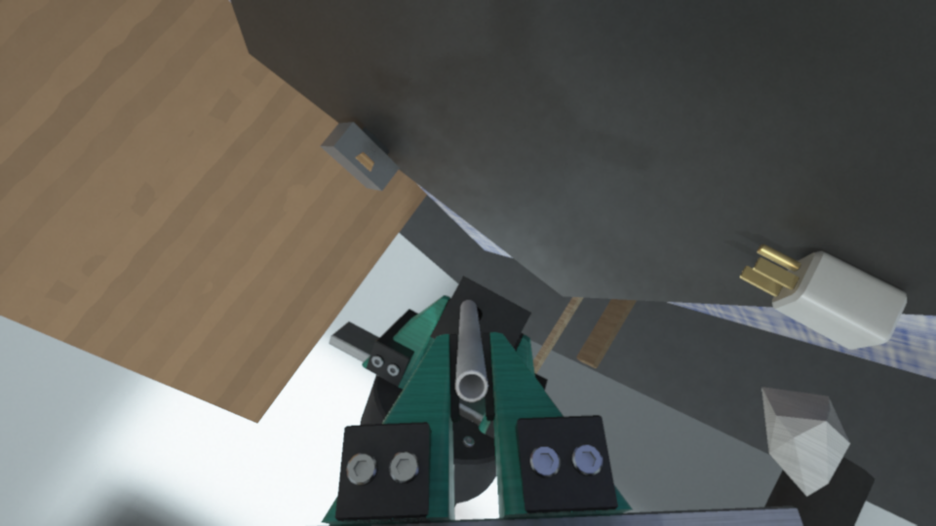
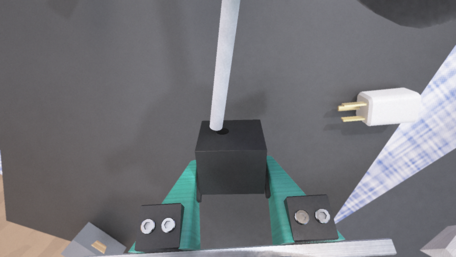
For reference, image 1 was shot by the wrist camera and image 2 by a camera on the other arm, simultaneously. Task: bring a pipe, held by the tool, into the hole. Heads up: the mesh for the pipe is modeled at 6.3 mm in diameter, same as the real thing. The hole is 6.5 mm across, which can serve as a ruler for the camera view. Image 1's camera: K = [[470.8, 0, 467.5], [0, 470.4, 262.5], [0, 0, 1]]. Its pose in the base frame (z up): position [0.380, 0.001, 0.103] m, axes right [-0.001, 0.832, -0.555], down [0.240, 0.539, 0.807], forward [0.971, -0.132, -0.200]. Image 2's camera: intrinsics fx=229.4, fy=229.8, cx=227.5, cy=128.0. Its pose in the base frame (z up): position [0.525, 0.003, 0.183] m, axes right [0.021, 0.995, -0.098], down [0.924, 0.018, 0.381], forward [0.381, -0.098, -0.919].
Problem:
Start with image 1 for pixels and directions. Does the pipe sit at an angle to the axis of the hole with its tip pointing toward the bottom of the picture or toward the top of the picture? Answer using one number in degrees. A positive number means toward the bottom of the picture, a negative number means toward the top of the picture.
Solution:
-11
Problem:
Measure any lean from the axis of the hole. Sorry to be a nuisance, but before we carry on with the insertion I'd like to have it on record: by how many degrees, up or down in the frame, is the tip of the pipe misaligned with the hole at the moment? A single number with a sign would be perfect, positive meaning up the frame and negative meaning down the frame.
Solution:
+11°
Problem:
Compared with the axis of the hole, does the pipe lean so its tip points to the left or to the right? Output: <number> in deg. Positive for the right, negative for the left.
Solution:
-5
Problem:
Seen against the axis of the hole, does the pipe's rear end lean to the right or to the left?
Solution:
Right
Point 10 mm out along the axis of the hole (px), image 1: [472, 313]
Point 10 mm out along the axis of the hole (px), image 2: [221, 113]
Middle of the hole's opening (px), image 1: [474, 314]
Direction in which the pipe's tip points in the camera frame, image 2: [-0.13, 0.78, 0.61]
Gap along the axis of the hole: 2 mm
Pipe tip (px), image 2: [216, 126]
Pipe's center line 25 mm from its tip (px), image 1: [469, 319]
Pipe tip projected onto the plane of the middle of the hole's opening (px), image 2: [216, 130]
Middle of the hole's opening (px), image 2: [222, 131]
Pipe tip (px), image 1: [468, 307]
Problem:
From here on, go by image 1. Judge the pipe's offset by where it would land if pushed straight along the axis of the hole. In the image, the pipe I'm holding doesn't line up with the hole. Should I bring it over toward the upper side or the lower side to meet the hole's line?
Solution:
lower
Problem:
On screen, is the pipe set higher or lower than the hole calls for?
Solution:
higher
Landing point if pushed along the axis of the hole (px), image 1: [468, 308]
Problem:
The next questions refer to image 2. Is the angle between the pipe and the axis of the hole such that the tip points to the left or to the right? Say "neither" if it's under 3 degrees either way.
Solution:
Left
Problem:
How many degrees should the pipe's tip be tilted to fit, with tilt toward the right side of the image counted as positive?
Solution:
9°
